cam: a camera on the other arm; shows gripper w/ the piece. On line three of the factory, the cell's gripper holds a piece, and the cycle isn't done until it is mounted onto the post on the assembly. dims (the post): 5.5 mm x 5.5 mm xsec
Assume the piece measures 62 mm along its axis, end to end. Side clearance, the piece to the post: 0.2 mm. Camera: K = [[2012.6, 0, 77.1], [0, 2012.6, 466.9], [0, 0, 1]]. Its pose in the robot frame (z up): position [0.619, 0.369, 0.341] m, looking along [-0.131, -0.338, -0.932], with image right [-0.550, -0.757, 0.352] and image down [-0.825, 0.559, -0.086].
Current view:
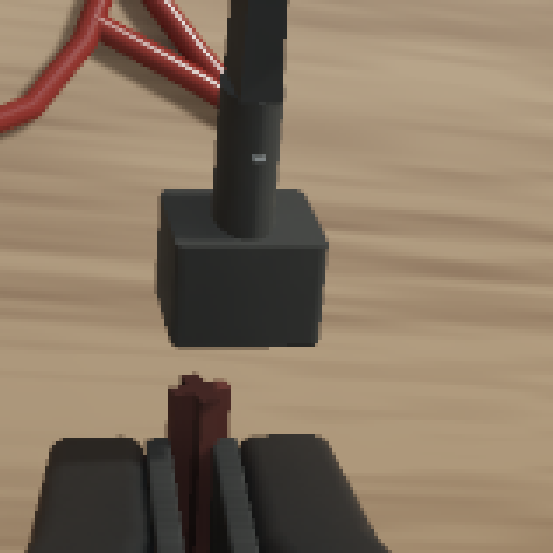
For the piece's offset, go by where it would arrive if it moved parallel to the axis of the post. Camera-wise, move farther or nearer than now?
Nearer

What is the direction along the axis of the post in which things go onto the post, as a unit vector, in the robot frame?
[-0.77, 0.33, -0.54]

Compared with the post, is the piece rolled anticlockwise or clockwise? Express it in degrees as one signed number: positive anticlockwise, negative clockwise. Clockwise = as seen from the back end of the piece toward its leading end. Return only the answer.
-14

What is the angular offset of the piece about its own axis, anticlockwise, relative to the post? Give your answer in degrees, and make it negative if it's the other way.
-14

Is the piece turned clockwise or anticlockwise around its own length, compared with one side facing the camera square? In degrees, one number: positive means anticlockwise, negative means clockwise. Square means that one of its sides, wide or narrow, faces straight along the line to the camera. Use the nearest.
+10

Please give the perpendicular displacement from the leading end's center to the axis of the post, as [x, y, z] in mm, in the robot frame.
[1.4, 2.6, -0.4]

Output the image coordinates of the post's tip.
(200, 387)

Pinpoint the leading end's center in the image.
(234, 316)

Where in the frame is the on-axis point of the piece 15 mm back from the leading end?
(246, 158)

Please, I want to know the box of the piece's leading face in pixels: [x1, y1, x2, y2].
[153, 286, 320, 349]

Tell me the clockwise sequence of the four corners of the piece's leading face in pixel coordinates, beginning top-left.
(153, 287), (294, 286), (320, 348), (171, 349)

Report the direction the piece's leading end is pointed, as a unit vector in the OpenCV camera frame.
[-0.03, 0.87, 0.49]

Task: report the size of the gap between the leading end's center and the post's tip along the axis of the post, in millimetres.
7

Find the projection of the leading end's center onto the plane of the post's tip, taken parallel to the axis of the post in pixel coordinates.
(231, 383)
